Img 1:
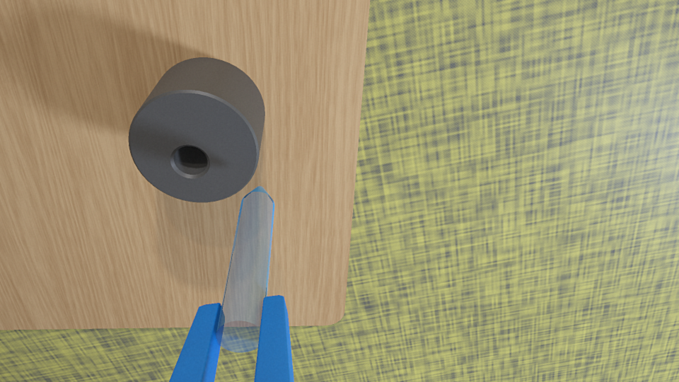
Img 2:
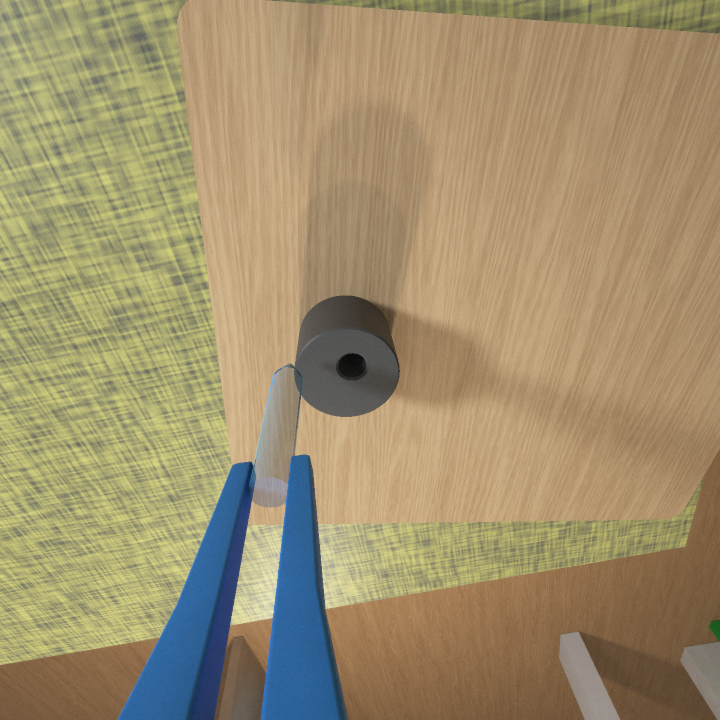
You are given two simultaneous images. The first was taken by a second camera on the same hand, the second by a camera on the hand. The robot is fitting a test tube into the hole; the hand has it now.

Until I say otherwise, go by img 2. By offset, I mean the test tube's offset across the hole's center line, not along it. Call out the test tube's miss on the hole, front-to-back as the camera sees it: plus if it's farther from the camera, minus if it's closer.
-6.0 mm
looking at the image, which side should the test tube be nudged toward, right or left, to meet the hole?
right
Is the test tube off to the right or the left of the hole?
It's off to the left.
